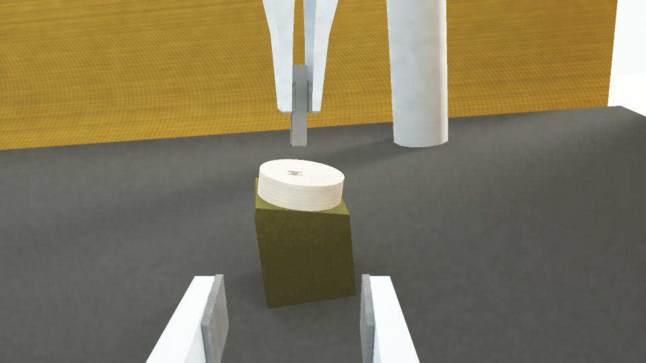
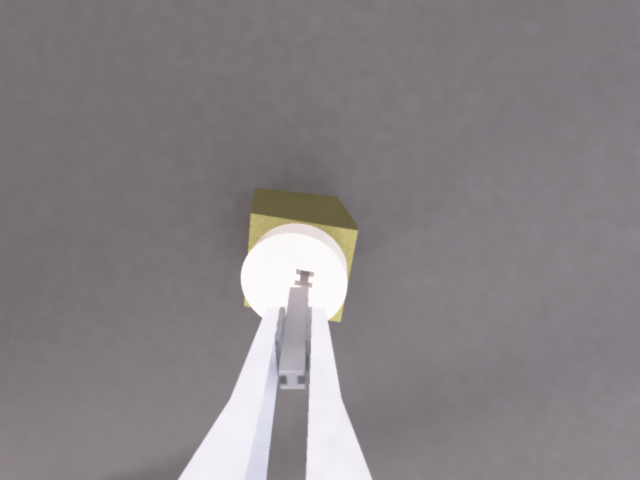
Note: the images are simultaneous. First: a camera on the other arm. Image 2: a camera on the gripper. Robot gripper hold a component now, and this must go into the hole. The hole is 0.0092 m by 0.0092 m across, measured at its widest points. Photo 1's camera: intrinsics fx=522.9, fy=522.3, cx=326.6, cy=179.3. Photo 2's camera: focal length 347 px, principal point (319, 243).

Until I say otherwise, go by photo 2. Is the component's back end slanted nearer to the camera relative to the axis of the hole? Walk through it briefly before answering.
Tip at (299, 294)
30 mm back along its center line: (295, 340)
If it were straight, that would be at (288, 333)
The difference has a component of 5.3 px further from the camera
At about 2.22 px/mm, that's 5.3 / 2.22 = 2.4 mm
Its back end leans asin(2.4 / 30) = 5° that way, so its tip points nearer to the camera
Answer: no
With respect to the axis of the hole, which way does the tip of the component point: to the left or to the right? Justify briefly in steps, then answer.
Tip at (299, 294)
30 mm back along its center line: (295, 340)
If it were straight, that would be at (288, 333)
The difference has a component of 8.5 px to the right
At about 2.68 px/mm, that's 8.5 / 2.68 = 3.2 mm
Its back end leans asin(3.2 / 30) = 6° that way, so its tip points to the left
Answer: left
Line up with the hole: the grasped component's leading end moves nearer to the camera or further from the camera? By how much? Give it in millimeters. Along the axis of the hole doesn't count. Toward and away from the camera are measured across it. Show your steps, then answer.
Photo 2: tip at (299, 294), hole at (304, 278)
Photo 1: tip at (298, 145), hole at (294, 173)
Let g be the gap along the axis, d the offset away from photo 2's camera, and s the offset to the right in photo 2
s ≈ -0.2 mm
In photo 2 it looks 7.1 mm out along the axis: 0.46 g + 0.89 d = 7.1
In photo 1 it looks 17.3 mm out along the axis: 0.95 g + 0.3 d = 17.3
Solving: g = 18.8 mm, d = -1.7 mm
Answer: further, 1.7 mm
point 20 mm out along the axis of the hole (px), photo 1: (298, 142)
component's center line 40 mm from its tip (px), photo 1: (298, 79)
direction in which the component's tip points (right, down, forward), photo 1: [-0.02, 0.97, 0.23]
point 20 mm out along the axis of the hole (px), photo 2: (298, 298)
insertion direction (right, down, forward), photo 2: [0.08, -0.36, 0.93]
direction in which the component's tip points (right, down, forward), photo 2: [0.00, -0.45, 0.89]
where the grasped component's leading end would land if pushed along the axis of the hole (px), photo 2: (304, 275)
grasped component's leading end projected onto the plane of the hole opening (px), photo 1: (295, 173)
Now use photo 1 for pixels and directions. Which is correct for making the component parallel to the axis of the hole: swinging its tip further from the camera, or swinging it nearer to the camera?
further
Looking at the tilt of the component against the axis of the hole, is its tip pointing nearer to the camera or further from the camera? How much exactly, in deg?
nearer, 5°
